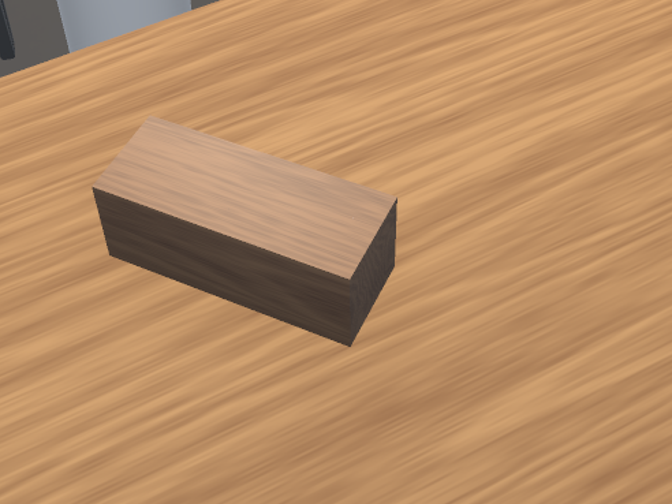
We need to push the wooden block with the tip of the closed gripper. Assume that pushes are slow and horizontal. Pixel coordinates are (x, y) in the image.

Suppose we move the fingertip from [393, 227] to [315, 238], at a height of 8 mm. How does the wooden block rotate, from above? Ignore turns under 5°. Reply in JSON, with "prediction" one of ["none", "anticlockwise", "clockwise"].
{"prediction": "clockwise"}
